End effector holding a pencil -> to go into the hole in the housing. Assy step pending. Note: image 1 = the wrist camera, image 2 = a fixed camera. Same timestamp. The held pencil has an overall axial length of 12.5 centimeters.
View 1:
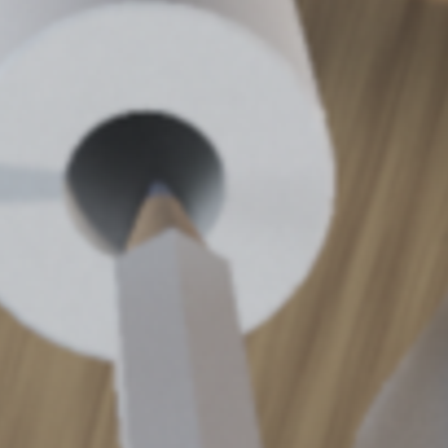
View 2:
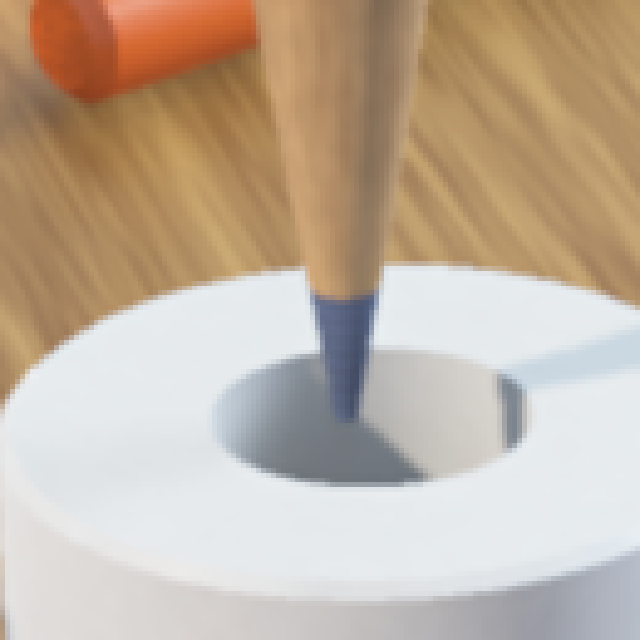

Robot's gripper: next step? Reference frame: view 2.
It's lined up and straight, so push it straight in.
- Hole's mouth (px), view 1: (144, 187)
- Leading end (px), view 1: (158, 188)
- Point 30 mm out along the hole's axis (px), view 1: (166, 381)
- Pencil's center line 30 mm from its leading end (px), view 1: (182, 385)
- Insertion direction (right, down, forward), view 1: [-0.10, -0.35, 0.93]
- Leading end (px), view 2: (346, 416)
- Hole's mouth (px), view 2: (371, 416)
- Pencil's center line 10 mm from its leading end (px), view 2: (341, 92)
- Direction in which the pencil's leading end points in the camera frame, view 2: [0.05, 0.84, 0.54]
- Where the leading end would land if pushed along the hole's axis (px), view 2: (346, 421)
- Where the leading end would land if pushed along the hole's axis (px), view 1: (158, 187)
